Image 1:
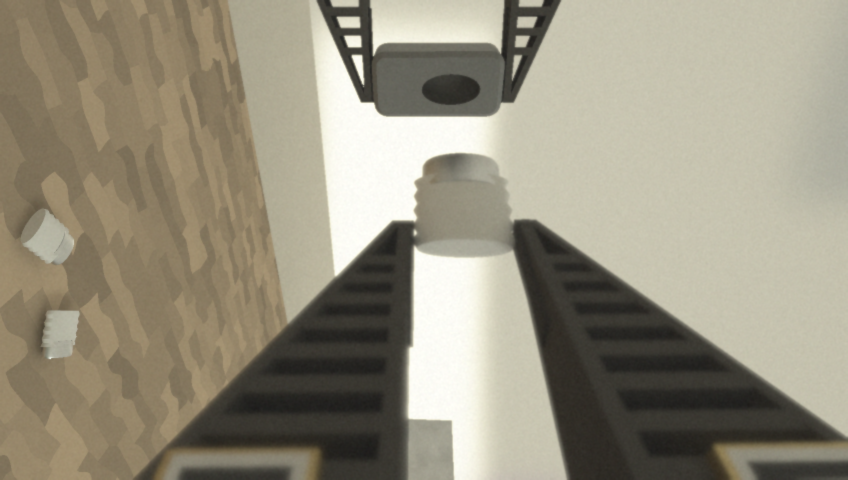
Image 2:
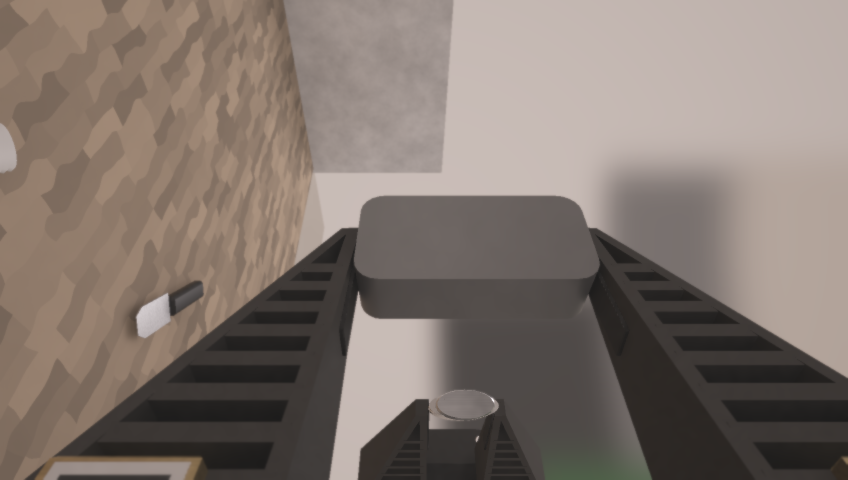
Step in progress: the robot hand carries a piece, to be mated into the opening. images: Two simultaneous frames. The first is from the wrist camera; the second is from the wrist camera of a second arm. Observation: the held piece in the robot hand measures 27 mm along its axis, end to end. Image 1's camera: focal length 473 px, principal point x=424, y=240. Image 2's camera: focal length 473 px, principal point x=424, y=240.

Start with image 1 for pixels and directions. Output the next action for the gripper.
Tilt the piece's back end 5° right and 21° to the near side, pivoting on its leading end. Move the piece 1 mm right and 1 mm to the far side. Then guide it straight in.
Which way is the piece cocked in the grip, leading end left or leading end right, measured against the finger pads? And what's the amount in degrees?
1° right
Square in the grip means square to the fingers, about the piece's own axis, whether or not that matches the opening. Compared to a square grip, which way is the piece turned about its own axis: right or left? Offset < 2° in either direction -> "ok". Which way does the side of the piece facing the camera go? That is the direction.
ok
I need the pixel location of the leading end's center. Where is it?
x=460, y=164
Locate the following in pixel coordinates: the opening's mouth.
x=451, y=89
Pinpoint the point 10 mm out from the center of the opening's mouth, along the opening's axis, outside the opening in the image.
x=452, y=98
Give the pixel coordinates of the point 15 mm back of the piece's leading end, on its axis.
x=462, y=208
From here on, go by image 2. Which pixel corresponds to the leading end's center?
x=465, y=404
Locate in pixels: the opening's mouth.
x=489, y=276
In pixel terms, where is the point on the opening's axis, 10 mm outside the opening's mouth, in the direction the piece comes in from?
x=485, y=300
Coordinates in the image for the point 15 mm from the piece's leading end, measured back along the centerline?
x=461, y=407
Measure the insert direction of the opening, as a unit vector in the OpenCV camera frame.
[0.00, -0.70, -0.72]
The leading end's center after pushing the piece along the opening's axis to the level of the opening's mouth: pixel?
x=483, y=279
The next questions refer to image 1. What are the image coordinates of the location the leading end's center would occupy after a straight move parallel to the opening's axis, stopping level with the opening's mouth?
x=447, y=87
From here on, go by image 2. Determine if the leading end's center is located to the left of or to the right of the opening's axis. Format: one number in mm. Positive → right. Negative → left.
-1
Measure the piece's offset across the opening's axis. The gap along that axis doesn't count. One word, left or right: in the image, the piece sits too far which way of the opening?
left
